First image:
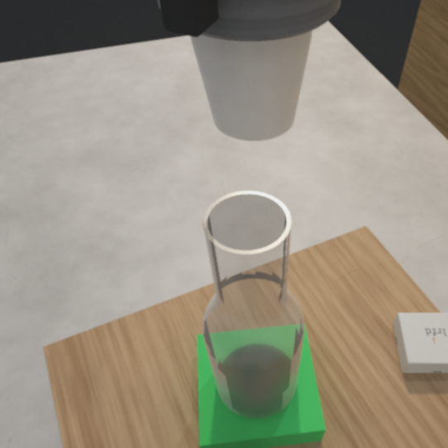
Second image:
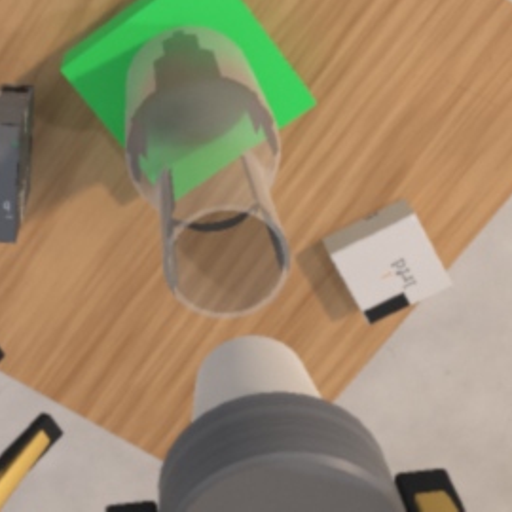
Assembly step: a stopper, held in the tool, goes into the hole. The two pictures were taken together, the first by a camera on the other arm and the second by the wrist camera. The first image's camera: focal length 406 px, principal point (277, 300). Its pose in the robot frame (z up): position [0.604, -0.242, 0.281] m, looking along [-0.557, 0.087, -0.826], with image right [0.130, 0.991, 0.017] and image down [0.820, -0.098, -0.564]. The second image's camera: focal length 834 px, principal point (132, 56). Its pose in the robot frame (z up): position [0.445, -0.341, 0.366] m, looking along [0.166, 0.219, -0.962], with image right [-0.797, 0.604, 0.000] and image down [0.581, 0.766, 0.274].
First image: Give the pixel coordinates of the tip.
(254, 116)

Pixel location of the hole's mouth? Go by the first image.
(247, 220)

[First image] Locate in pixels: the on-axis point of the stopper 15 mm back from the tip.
(252, 62)

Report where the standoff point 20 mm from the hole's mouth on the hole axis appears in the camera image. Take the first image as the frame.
(244, 177)

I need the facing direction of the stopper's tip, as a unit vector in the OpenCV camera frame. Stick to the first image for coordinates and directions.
[-0.02, 0.56, 0.83]

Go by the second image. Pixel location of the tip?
(250, 383)

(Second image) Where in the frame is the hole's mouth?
(226, 262)

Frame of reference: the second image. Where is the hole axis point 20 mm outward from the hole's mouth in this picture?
(235, 305)

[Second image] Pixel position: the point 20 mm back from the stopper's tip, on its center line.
(265, 451)

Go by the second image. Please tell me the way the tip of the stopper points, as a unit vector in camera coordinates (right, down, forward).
[0.00, -0.27, 0.96]

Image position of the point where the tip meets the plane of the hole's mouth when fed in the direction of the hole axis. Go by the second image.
(228, 277)

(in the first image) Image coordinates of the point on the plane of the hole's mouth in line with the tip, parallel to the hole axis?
(257, 223)

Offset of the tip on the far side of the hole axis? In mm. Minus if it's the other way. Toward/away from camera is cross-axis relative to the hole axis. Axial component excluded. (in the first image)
-2

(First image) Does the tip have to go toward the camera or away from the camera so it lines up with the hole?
away

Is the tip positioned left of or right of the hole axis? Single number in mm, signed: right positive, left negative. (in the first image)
4

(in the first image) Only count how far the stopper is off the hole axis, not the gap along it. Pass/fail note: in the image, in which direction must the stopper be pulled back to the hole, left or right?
Left
